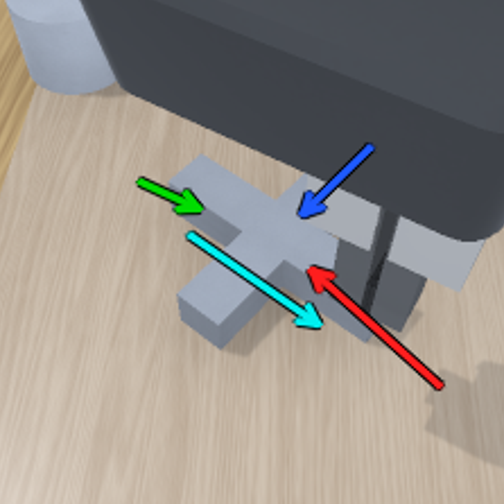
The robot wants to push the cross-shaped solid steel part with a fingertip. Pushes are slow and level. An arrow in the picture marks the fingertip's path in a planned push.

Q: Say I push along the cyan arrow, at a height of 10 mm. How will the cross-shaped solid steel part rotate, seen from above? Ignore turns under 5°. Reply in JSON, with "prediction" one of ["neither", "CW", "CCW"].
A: {"prediction": "CCW"}
